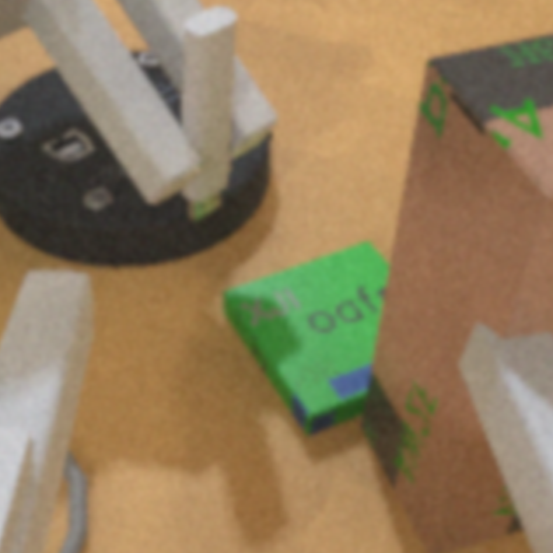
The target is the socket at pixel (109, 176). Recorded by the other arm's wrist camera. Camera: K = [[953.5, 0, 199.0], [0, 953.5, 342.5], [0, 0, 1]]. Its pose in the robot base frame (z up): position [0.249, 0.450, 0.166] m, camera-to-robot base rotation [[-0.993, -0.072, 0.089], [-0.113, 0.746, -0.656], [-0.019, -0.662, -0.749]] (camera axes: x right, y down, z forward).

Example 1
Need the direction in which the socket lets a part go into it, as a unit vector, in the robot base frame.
[0.00, 0.00, -1.00]
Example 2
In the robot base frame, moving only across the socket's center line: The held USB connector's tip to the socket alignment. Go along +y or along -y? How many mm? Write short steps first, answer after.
Move right ≈ -22.0 mm, along [-0.98, -0.19, 0.00]
Move to the far side ≈ 25.3 mm, along [0.19, -0.98, 0.00]
y: -22.0 × -0.19 + 25.3 × -0.98 = -20.6 mm
Answer: -y, 20.6 mm
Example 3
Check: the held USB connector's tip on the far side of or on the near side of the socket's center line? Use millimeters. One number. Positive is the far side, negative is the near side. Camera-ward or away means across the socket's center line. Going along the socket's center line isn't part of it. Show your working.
Leading end at (203, 210), socket at (109, 176)
Gap along the axis ≈ 8.5 mm
Pushed straight in, it lands at (204, 238)
Its miss has a component of 68.0 px to the near side
Scale that way ≈ 2.69 px/mm
Offset = 68.0 / 2.69 = 25.3 mm
Answer: -25.3
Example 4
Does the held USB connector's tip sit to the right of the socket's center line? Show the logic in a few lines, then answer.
Leading end at (203, 210), socket at (109, 176)
Gap along the axis ≈ 8.5 mm
Pushed straight in, it lands at (204, 238)
Its miss has a component of 90.8 px right
Scale that way ≈ 4.12 px/mm
Offset = 90.8 / 4.12 = 22.0 mm
Answer: Yes
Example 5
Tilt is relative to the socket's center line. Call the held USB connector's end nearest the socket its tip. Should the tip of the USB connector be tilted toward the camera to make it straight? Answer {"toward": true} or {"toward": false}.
{"toward": true}
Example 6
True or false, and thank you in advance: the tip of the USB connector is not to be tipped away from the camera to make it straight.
True
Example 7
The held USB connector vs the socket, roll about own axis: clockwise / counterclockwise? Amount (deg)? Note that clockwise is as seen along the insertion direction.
Unclear from this view: probably between 24° clockwise and 15° counterclockwise. I'd look again from closer, or from another side.
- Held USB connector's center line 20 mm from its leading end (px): (206, 140)
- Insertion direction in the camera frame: [0.02, 0.66, 0.75]
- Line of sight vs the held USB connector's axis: 47°
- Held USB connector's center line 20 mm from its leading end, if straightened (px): (202, 138)
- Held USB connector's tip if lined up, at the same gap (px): (105, 148)
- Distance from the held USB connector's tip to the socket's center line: 33.5 mm
